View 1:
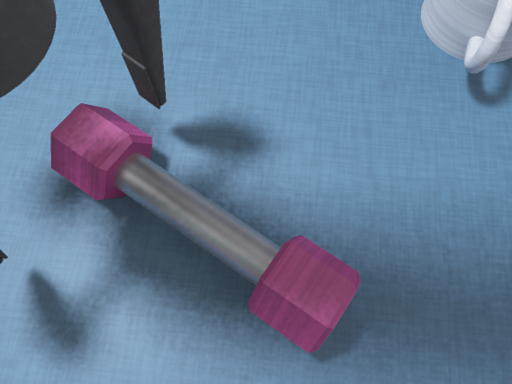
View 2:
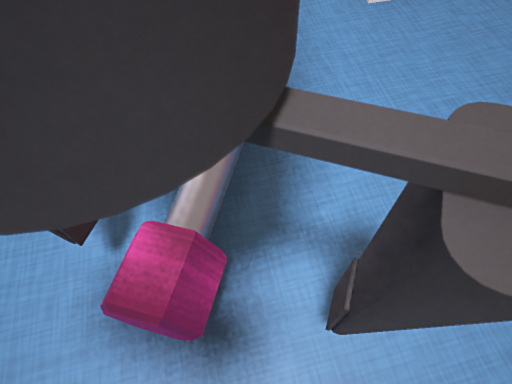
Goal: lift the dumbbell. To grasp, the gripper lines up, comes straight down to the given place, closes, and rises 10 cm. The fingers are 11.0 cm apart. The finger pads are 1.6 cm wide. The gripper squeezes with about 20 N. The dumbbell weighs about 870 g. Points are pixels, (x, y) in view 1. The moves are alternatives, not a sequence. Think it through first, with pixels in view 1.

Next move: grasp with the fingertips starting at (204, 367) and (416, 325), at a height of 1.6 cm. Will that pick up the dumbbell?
Way in: clear.
The fingers overlap it by 2.6 cm from their tips.
They meet a corner or a slope.
That's too steep for friction to hold.
Answer: No

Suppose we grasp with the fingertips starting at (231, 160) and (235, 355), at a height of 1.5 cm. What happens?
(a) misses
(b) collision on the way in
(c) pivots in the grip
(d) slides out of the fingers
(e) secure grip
Way in: clear.
The fingers overlap it by 1.8 cm from their tips.
Width at the pads: 5.2 cm
Once gripped, the pads press on it about 25° from head-on.
Weight: about 870 g
Center of mass: (197, 217), 2.5 cm horizontally from the middle of where it's gripped
That's more twist than the pads can resist.
Answer: c

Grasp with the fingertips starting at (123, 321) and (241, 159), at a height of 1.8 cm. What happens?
Way in: clear.
The fingers overlap it by 1.5 cm from their tips.
Width at the pads: 2.3 cm
Once gripped, the pads press on it head-on.
Weight: about 870 g
Center of mass: (197, 217), 0.1 cm horizontally from the middle of where it's gripped
The pads can hold that.
Answer: It's held firmly, and lifts cleanly.

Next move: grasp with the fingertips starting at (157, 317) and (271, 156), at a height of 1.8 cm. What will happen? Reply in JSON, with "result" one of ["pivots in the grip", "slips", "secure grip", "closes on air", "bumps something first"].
Way in: clear.
The fingers overlap it by 1.5 cm from their tips.
Width at the pads: 2.4 cm
Once gripped, the pads press on it head-on.
Weight: about 870 g
Center of mass: (197, 217), 1.3 cm horizontally from the middle of where it's gripped
The pads can hold that.
Answer: {"result": "secure grip"}
